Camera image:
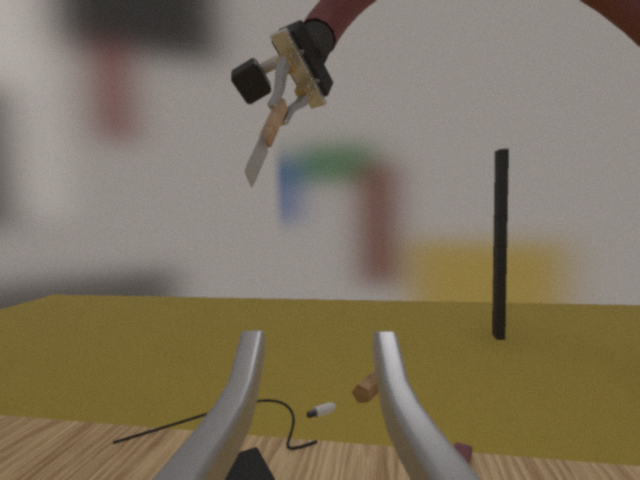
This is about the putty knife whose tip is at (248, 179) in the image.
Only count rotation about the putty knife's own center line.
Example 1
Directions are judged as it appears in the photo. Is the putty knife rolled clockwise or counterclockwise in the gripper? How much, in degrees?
Clockwise, 15.8°
